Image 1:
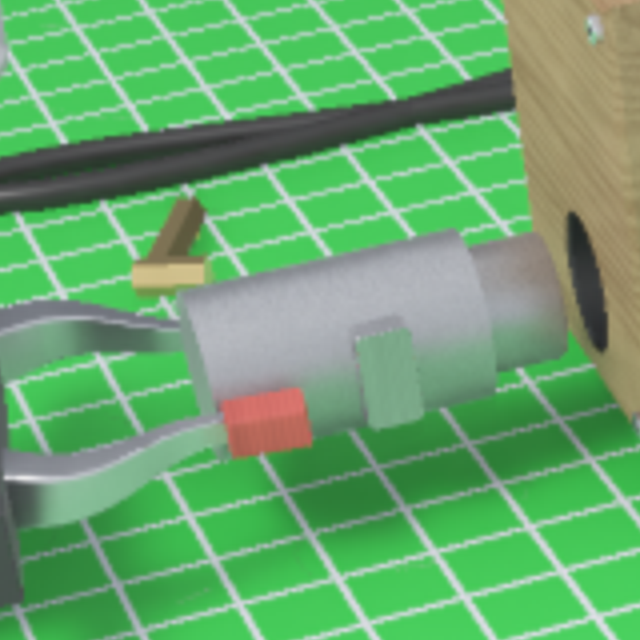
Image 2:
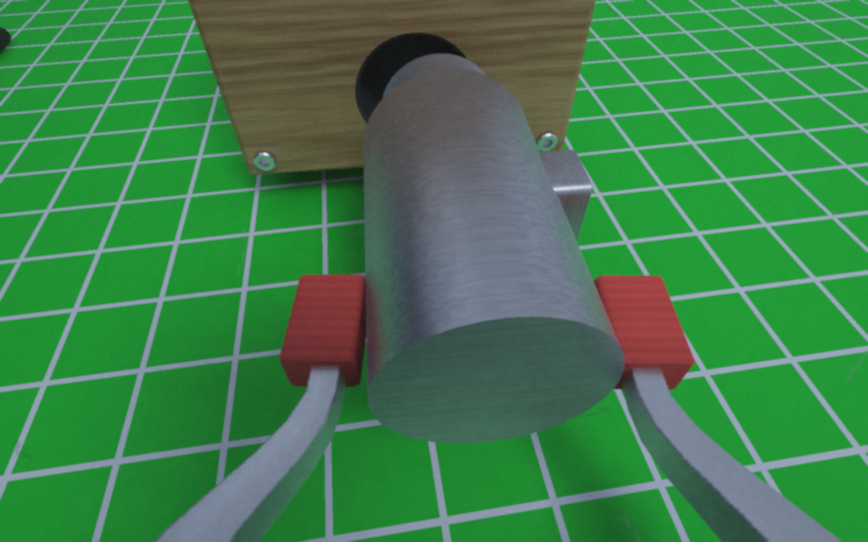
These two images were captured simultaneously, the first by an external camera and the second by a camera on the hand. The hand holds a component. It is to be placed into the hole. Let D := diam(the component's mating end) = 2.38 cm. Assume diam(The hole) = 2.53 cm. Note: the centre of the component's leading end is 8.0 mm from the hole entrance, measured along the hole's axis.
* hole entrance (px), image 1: [586, 282]
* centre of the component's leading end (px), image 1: [550, 293]
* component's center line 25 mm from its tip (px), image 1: [419, 324]
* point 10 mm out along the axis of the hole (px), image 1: [535, 293]
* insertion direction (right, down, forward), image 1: [0.95, -0.25, 0.19]
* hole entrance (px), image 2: [415, 94]
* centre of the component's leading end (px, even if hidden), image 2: [437, 106]
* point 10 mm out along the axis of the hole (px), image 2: [419, 117]
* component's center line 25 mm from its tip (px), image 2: [452, 180]
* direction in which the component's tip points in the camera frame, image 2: [-0.10, -0.75, 0.66]
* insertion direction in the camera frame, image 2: [-0.09, -0.74, 0.67]
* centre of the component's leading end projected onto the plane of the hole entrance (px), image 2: [433, 87]
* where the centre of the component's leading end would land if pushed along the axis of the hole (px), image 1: [591, 284]
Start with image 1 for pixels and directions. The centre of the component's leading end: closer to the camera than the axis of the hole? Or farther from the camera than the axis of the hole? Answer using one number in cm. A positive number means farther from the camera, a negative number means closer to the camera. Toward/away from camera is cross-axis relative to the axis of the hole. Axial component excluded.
-0.41
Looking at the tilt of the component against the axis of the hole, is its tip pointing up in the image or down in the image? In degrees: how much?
1 degree up
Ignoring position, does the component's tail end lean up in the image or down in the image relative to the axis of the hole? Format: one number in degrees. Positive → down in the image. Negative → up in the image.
+1
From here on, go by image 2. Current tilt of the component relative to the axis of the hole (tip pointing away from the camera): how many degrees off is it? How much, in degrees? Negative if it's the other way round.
-1
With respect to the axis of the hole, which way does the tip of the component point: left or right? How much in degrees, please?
0 degrees
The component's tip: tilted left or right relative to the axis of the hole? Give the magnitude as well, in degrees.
0 degrees
